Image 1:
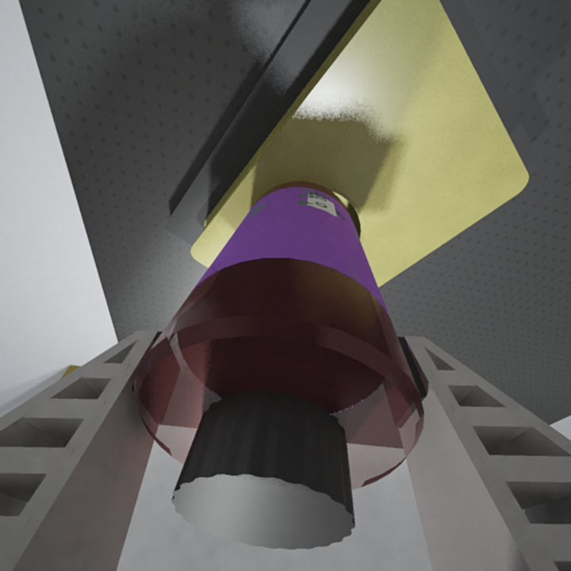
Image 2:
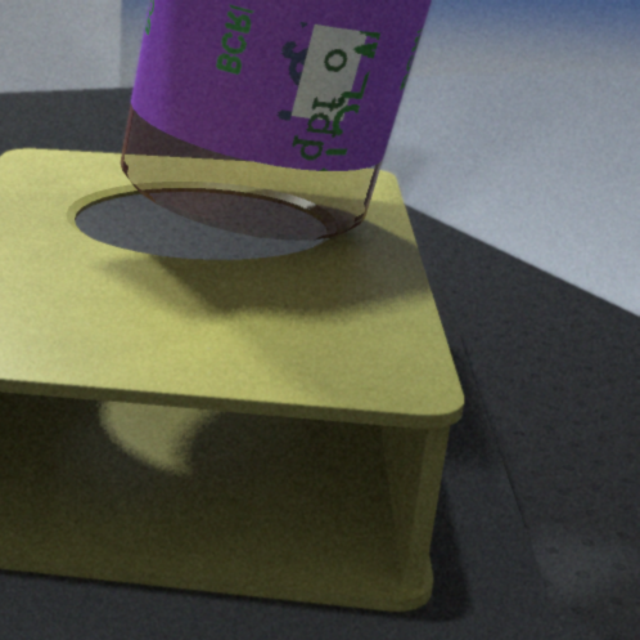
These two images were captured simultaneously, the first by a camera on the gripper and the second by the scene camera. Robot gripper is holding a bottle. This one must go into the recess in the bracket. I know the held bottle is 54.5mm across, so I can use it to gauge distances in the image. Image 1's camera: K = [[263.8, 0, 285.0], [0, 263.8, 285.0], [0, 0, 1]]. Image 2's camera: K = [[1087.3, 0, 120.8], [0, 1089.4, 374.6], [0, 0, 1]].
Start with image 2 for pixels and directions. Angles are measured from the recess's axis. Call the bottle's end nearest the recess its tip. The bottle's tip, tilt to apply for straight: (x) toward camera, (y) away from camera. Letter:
x

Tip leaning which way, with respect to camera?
Away from the camera.

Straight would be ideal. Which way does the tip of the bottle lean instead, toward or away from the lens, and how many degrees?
Away from the lens, 3.8°

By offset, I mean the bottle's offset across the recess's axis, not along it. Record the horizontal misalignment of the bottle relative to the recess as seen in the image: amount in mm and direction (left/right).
8.5 mm right

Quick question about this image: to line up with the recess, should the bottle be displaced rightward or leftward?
It should be displaced leftward.

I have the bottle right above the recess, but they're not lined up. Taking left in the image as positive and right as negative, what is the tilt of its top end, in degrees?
-9.2°

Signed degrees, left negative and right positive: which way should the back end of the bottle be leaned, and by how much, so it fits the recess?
-9.2°
